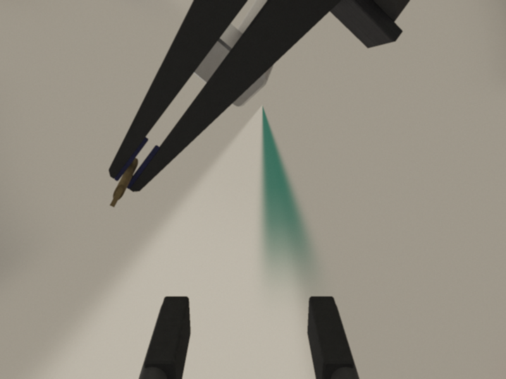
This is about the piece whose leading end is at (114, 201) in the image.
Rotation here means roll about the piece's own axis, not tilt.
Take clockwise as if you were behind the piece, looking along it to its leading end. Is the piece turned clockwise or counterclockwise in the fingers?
Clockwise
